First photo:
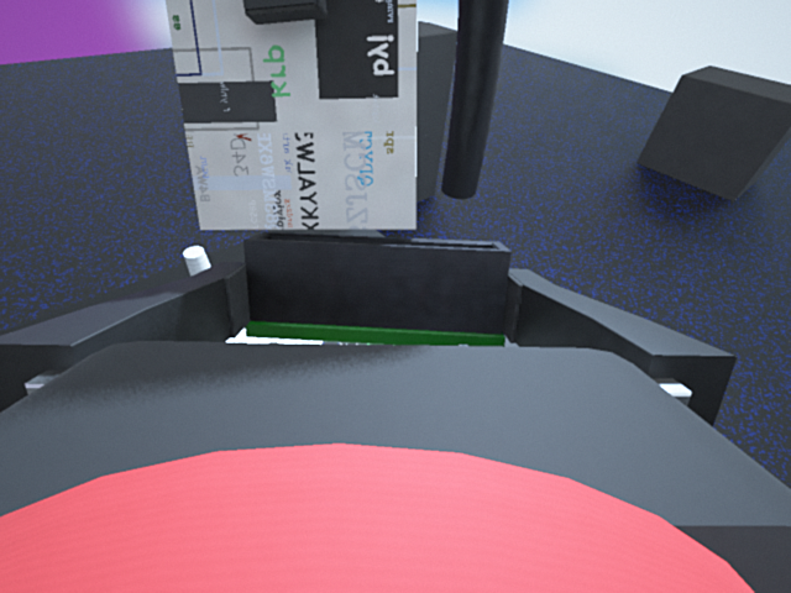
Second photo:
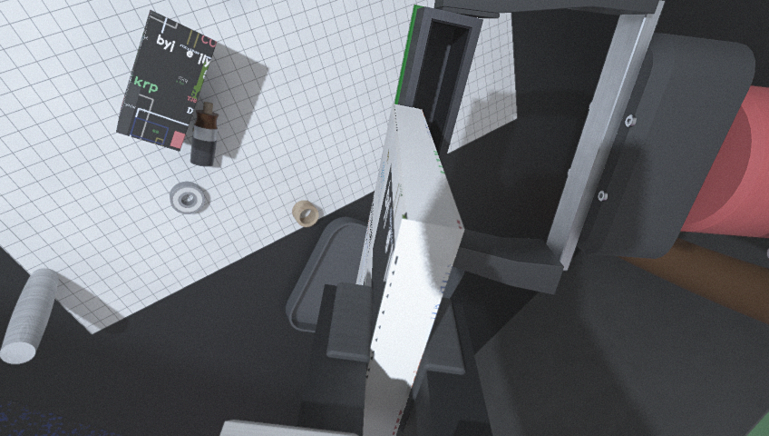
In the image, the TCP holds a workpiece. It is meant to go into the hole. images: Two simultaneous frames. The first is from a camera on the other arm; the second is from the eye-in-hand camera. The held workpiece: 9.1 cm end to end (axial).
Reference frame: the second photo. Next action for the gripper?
Swing the workpiece's back end 2° toward the camera, pivoting on its leading end. Shift the workpiece 20 mm right and 24 mm toward the camera. Then slide it straight in.
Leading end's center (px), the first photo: (310, 227)
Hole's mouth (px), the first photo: (378, 240)
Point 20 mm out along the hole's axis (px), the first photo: (379, 187)
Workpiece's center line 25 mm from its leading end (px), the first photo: (305, 163)
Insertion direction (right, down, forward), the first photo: [-0.03, 0.96, 0.29]
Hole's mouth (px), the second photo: (422, 144)
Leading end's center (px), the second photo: (385, 207)
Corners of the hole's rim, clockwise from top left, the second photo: (433, 21), (469, 29), (414, 241), (385, 236)
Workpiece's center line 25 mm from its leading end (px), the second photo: (385, 237)
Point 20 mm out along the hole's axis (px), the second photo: (428, 159)
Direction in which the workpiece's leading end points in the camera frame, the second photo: [0.00, -0.48, 0.88]
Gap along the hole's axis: 3 mm
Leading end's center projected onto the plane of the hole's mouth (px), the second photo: (385, 204)
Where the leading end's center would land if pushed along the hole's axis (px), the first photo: (310, 234)

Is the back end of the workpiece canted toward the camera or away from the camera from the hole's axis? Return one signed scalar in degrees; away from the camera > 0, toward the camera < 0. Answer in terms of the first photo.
1

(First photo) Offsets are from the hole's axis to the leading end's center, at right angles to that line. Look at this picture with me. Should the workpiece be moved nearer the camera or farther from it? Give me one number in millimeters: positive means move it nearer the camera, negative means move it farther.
+15 mm
